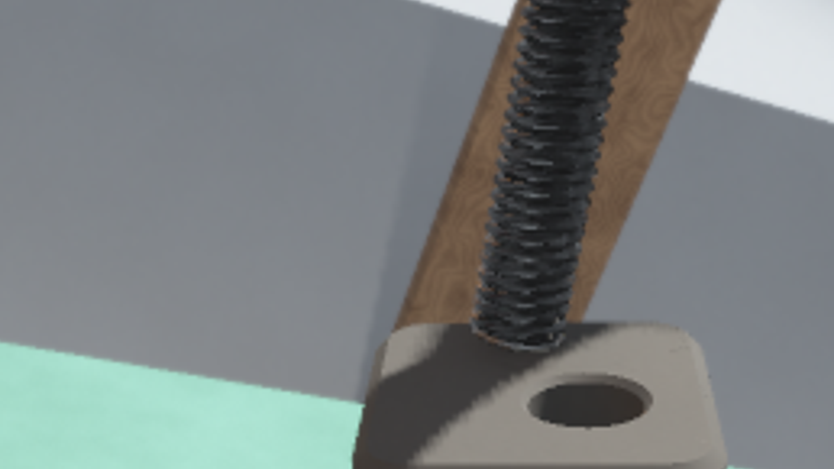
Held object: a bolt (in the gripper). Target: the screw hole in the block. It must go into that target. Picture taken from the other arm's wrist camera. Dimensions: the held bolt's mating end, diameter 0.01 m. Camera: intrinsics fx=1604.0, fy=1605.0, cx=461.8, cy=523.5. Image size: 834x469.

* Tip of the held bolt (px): (516, 333)
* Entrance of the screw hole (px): (586, 399)
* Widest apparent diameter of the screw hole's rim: 117 px
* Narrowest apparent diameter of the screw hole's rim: 48 px
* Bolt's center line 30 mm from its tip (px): (570, 37)
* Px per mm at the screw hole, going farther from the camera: 4.4
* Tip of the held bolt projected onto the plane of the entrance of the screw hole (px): (516, 344)
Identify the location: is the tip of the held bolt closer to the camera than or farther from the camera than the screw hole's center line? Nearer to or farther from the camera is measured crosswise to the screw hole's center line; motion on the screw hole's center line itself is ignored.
Farther
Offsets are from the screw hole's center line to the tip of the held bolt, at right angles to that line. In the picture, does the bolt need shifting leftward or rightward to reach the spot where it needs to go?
It needs shifting rightward.
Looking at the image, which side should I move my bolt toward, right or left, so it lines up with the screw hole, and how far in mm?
Right, 6.9 mm
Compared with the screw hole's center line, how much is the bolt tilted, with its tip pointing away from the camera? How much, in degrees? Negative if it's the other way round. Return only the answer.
2
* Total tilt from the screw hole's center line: 10°
